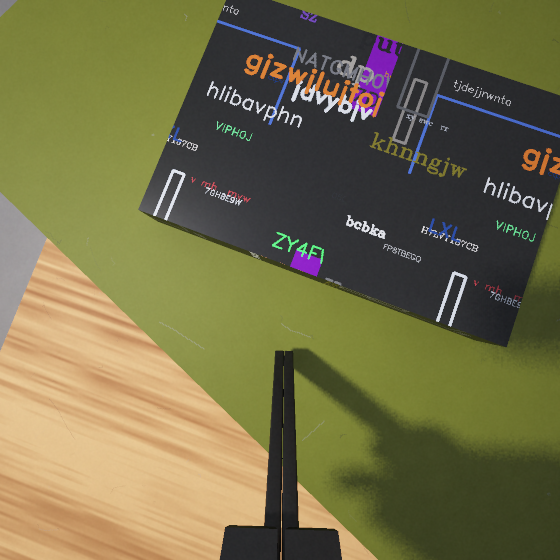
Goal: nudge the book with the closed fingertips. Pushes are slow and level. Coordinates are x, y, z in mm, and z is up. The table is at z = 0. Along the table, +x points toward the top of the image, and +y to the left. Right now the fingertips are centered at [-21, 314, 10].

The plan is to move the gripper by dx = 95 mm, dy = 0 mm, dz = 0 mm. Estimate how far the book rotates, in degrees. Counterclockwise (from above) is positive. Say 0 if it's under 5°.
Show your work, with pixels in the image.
The push goes from [284, 357] to [283, 201].
In the image, it goes mostly up.
The center of mass is at [355, 167].
The push's line passes left of the center of mass.
Pushing up, left of the center of mass, turns it clockwise.
Answer: -16

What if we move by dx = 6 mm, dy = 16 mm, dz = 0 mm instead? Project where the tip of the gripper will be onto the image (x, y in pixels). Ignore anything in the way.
[257, 346]

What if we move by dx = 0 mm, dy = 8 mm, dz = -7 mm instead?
[270, 354]

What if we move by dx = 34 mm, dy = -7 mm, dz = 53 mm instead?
[301, 301]

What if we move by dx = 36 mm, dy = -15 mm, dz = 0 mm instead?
[309, 297]
